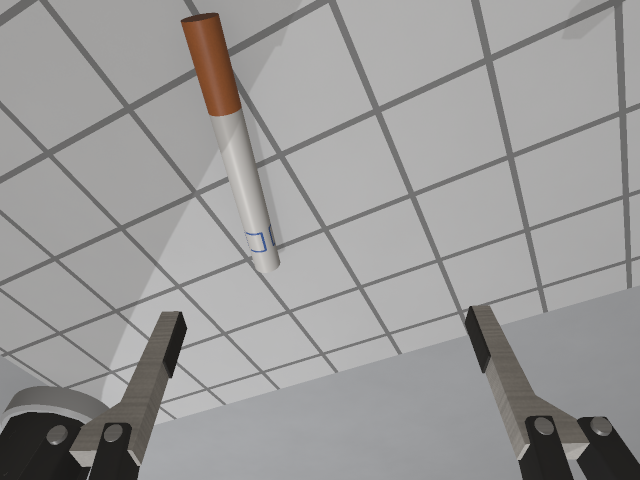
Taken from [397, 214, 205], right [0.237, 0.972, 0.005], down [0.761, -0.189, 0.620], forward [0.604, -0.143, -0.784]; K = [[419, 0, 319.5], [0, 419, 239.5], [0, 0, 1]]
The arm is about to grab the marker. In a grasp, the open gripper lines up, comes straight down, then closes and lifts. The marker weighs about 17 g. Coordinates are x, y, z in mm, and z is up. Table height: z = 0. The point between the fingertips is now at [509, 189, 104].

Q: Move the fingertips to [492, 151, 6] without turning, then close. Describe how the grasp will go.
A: It's held firmly, and lifts cleanly.
